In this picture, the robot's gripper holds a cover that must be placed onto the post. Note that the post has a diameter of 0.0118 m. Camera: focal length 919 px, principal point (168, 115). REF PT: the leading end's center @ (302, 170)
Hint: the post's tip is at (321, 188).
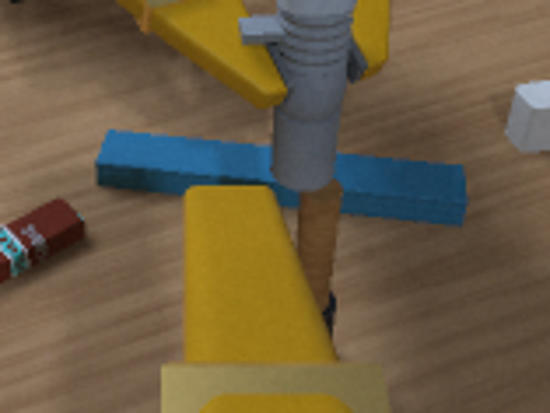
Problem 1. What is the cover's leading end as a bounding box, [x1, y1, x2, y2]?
[270, 150, 333, 192]

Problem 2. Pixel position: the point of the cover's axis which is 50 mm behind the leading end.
(315, 11)

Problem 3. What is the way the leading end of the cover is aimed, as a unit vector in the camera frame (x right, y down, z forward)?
[0.03, 0.79, 0.61]

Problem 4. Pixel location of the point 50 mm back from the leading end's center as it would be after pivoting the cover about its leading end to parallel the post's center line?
(316, 12)

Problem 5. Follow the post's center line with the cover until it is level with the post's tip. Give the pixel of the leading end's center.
(299, 201)

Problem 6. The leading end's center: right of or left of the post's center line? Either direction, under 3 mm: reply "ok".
Left

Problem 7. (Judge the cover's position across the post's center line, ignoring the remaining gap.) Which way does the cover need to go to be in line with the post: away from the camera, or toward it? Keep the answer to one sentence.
It needs to go away from the camera.

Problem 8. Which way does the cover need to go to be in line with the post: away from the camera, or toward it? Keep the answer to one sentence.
It needs to go away from the camera.

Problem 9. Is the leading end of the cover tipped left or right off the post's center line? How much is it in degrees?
0°
